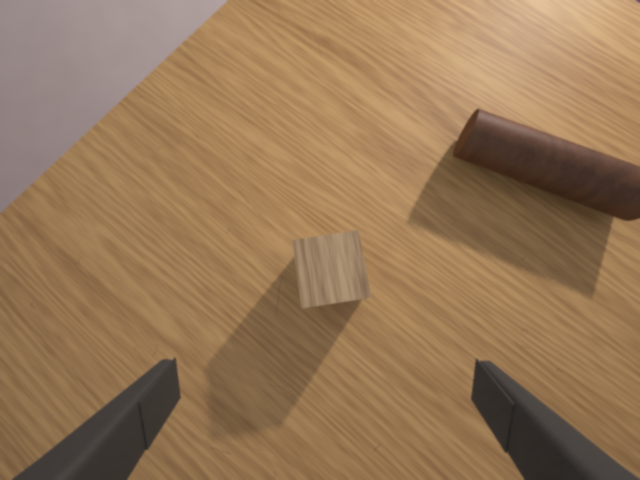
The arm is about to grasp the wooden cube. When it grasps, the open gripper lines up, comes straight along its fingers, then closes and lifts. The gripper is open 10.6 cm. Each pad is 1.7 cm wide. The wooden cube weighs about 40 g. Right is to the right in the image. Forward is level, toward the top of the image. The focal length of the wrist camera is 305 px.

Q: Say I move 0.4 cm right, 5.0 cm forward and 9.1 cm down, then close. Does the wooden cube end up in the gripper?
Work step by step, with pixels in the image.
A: Open fingertips: [253, 269] and [408, 269]
Their height above the table: 1.1 cm
Way in: clear.
The fingers overlap it by 3.7 cm from their tips.
Width at the pads: 4.4 cm
Once gripped, the pads press on it head-on.
Weight: about 40 g
Center of mass: [330, 271]
The pads can hold that.
Answer: Yes

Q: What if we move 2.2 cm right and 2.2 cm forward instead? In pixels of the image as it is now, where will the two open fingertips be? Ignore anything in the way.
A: [242, 315] and [526, 315]

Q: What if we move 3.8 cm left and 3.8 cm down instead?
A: [138, 359] and [356, 360]

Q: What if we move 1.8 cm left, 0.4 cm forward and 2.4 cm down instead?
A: [164, 356] and [405, 357]

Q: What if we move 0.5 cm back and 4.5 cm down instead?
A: [219, 368] and [431, 368]

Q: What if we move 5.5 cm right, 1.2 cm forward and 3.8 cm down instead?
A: [329, 334] and [547, 334]

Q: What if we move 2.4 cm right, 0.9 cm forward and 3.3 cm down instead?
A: [264, 342] and [489, 343]

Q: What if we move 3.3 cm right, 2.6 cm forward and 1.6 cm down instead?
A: [278, 305] and [527, 305]

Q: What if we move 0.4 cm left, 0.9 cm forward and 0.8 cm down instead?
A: [181, 347] and [450, 348]
